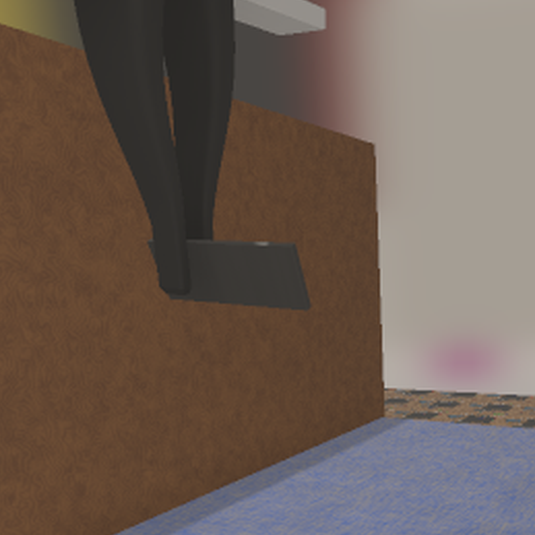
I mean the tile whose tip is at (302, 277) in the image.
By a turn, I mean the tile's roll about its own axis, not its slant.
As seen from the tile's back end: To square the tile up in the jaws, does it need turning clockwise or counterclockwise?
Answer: Counterclockwise
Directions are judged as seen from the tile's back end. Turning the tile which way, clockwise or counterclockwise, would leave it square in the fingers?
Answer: Counterclockwise
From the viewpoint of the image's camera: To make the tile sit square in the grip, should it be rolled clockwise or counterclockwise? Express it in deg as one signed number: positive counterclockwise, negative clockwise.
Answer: -19.9
